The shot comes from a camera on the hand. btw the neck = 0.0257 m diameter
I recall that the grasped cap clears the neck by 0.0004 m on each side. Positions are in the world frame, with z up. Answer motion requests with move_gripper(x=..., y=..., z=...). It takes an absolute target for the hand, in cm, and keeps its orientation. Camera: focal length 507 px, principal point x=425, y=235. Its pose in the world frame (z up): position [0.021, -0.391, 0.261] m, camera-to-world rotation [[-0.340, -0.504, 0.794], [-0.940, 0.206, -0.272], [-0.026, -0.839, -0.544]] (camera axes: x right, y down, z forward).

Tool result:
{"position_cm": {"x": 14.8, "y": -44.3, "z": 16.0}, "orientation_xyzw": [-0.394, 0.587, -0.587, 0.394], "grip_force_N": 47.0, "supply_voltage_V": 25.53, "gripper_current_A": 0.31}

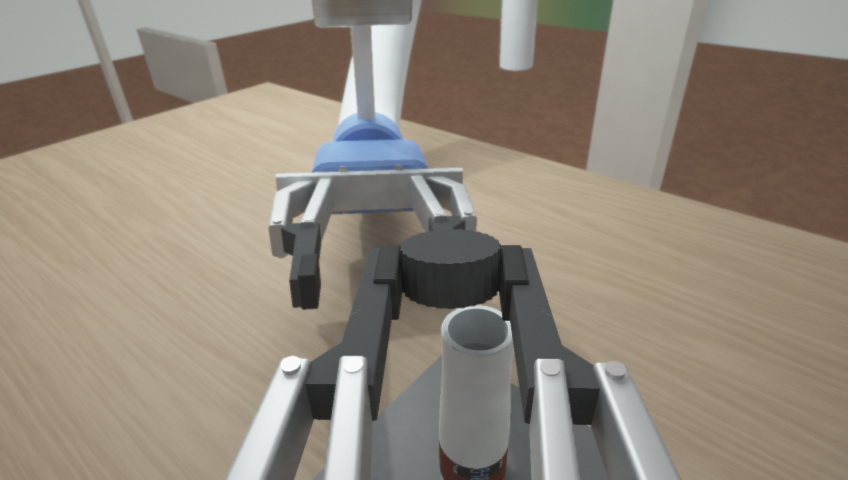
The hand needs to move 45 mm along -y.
move_gripper(x=14.8, y=-48.8, z=16.0)
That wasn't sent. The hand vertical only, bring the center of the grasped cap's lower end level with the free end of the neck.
move_gripper(x=14.8, y=-44.3, z=14.1)
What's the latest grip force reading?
47.0 N
